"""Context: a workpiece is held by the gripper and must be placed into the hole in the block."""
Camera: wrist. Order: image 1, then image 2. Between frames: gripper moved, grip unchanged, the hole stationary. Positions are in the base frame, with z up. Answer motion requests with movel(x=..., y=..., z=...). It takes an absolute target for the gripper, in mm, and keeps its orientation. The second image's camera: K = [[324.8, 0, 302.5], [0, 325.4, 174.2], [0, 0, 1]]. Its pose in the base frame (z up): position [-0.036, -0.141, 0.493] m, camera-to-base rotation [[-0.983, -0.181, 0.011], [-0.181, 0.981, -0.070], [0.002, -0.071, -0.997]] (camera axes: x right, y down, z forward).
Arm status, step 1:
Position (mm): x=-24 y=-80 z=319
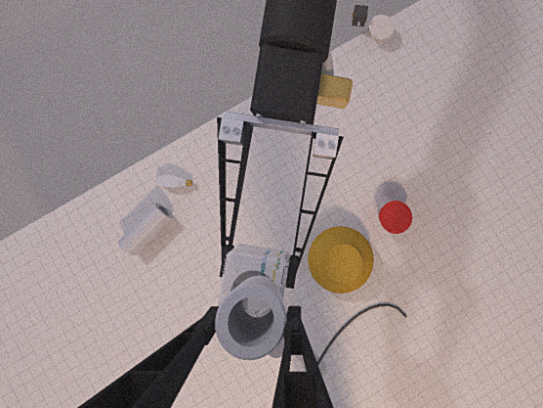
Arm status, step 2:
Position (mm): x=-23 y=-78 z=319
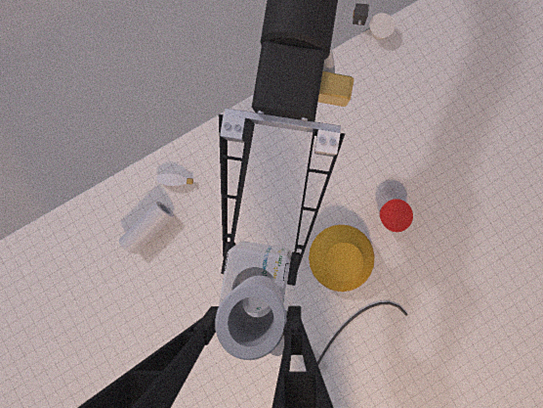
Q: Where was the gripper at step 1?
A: x=-24 y=-80 z=319
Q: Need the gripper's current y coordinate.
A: -78
